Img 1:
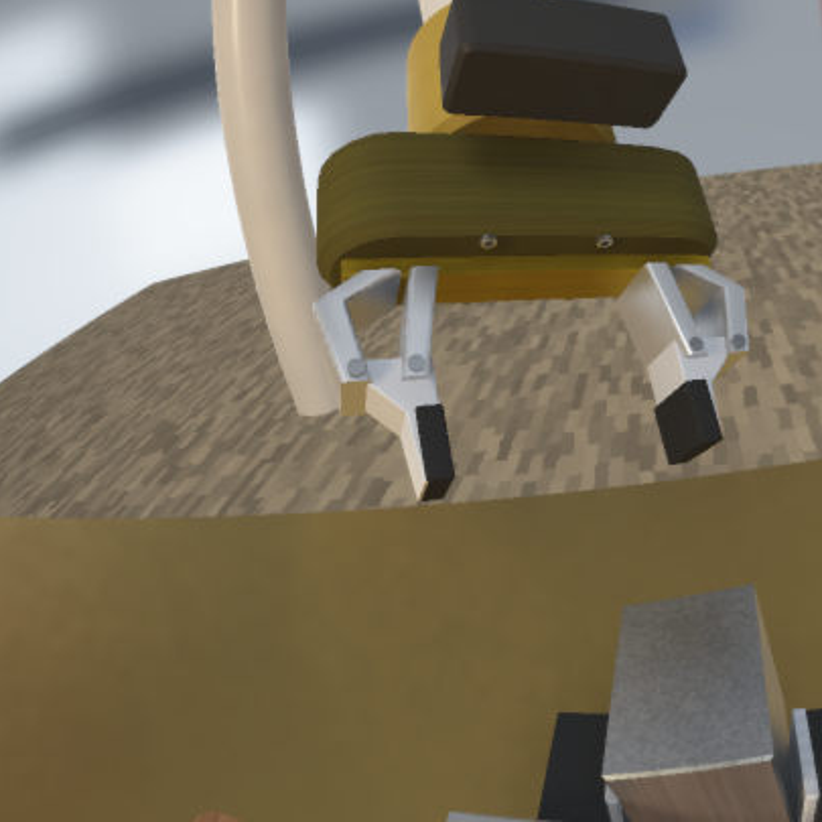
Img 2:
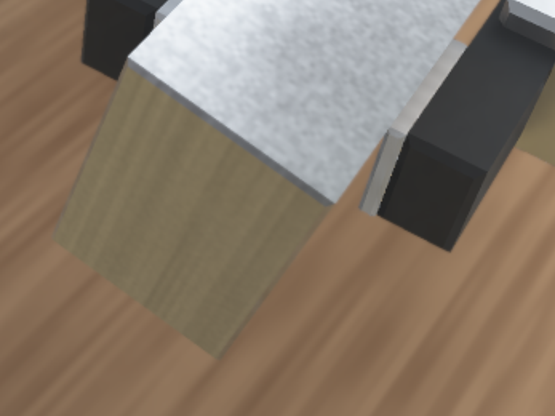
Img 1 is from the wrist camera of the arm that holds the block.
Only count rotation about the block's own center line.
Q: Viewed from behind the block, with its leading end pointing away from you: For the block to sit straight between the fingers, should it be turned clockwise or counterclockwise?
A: clockwise
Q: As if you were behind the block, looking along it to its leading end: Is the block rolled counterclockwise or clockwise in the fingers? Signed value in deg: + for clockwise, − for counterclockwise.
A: -11.9
